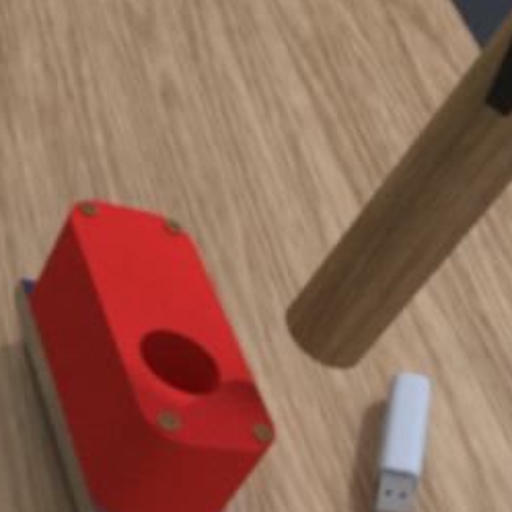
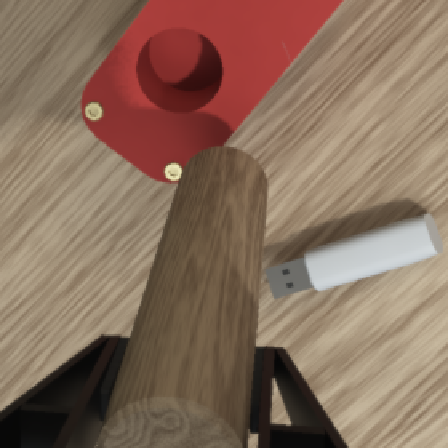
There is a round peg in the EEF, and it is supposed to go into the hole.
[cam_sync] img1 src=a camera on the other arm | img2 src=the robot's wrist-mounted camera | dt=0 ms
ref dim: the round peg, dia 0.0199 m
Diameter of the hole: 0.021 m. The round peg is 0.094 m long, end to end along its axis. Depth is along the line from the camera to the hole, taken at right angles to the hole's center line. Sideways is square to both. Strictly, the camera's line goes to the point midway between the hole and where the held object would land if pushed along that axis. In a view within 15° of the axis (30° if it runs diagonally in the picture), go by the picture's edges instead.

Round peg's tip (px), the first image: (320, 338)
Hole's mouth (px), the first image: (180, 362)
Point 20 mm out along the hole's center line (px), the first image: (220, 297)
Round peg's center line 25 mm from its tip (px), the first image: (386, 256)
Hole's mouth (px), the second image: (179, 70)
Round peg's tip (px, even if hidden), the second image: (223, 186)
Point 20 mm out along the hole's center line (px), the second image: (168, 91)
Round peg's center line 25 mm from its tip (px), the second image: (214, 235)
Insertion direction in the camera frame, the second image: [0.12, -0.27, 0.96]
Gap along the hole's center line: 20.9 mm
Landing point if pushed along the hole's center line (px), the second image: (230, 156)
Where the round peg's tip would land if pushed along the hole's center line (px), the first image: (274, 402)
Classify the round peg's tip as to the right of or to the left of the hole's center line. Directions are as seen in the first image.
Right
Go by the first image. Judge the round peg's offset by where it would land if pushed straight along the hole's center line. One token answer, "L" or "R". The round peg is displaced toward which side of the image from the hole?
R
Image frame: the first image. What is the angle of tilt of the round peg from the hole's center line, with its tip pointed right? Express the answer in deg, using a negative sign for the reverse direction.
-3
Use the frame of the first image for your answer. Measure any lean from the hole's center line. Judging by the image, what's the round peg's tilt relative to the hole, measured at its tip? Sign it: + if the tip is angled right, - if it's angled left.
-3°
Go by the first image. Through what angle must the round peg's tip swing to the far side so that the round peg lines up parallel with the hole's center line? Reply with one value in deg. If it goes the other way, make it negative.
-1
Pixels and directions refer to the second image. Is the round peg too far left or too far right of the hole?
right
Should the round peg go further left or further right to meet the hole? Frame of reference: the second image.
left
